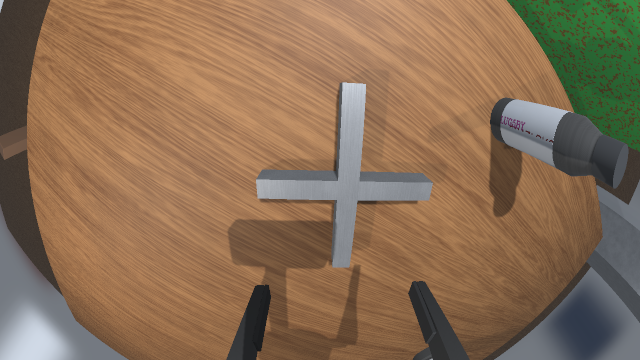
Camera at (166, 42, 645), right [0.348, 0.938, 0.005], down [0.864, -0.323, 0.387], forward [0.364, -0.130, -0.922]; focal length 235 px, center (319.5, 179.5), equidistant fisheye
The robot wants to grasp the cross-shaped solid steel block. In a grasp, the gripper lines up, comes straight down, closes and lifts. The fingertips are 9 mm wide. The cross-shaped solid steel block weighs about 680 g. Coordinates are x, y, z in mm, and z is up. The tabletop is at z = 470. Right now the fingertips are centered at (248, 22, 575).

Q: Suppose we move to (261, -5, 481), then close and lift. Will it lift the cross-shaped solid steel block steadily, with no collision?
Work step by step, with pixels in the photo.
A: Open fingertips: (267, 219) and (344, 220)
Their height above the table: 11 mm
Way in: a finger hits the cross-shaped solid steel block at (348, 222).
Answer: No
